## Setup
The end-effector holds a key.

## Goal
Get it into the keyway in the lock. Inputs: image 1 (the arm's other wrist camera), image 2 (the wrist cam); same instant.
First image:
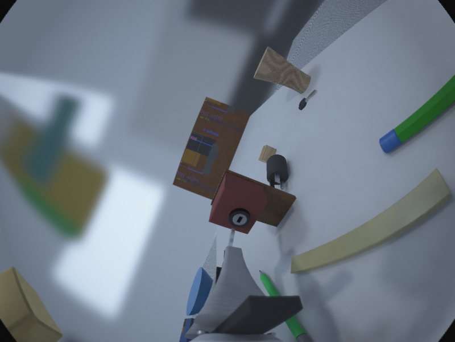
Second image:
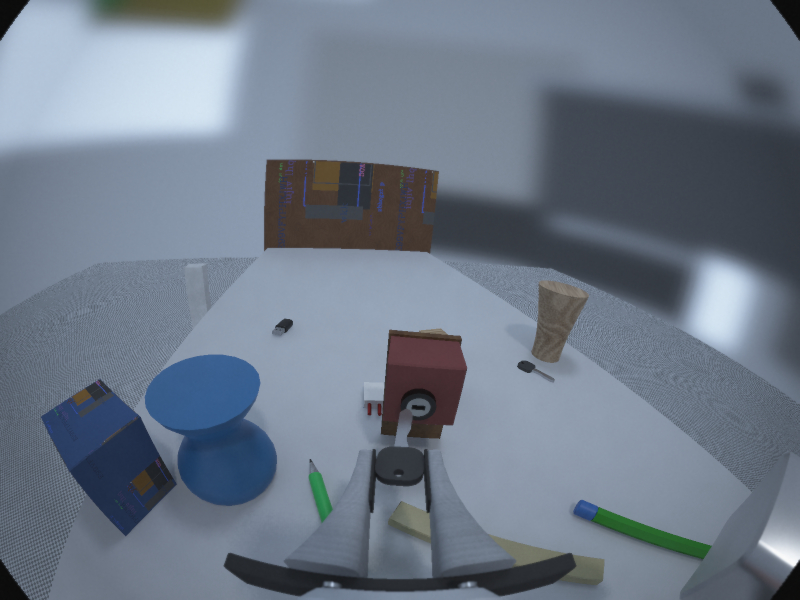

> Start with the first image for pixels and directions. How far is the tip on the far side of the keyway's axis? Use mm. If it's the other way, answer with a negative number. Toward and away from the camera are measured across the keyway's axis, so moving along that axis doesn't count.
4
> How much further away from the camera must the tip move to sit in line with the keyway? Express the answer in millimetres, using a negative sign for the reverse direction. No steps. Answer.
-4
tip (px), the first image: (233, 229)
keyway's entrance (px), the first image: (239, 219)
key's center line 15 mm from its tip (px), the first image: (230, 242)
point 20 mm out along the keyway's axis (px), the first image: (239, 235)
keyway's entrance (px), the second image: (418, 407)
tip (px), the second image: (407, 411)
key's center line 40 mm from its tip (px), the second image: (399, 468)
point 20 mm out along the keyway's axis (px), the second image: (419, 433)
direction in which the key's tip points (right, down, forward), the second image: [0.09, -0.26, 0.96]
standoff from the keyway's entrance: 8 mm
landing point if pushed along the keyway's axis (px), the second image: (407, 401)
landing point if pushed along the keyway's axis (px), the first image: (233, 223)
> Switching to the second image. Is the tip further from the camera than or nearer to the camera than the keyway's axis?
nearer
